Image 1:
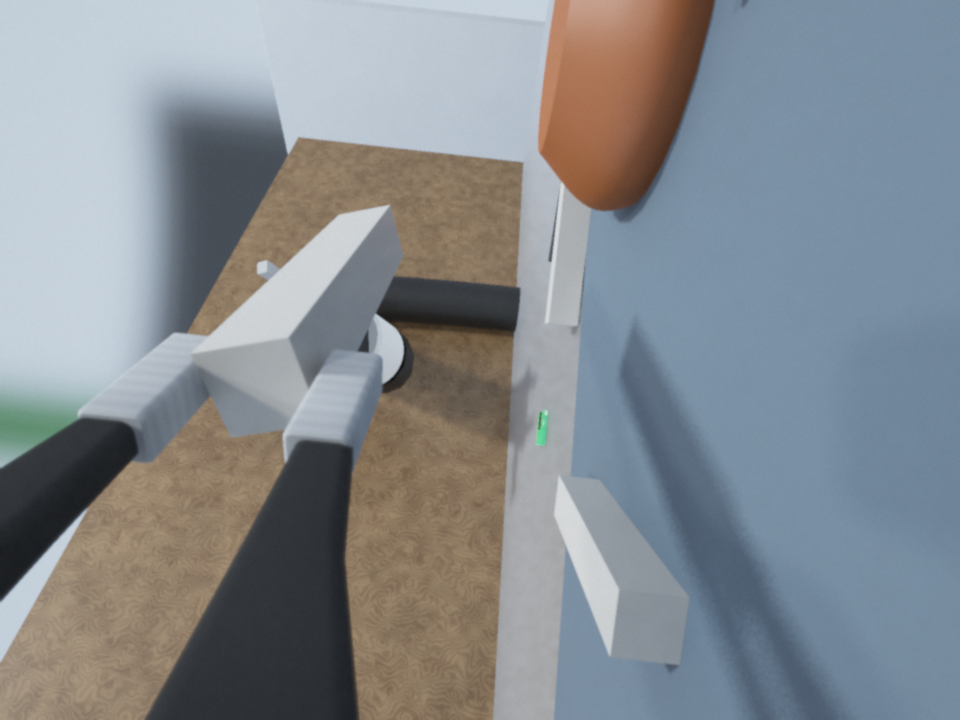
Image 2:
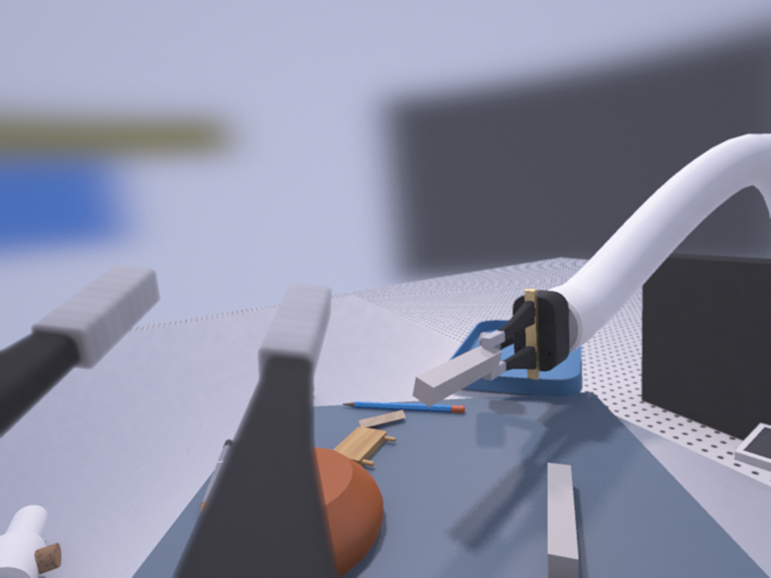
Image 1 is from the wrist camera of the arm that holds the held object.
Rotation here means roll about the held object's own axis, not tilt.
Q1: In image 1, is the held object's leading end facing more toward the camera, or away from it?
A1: away
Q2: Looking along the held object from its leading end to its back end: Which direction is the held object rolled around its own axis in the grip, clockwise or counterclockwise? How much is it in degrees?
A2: 17° clockwise
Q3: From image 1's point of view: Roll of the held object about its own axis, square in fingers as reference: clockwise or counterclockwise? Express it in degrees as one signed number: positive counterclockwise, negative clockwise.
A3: +17
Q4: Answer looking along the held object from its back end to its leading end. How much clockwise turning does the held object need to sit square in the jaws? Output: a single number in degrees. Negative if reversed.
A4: +17
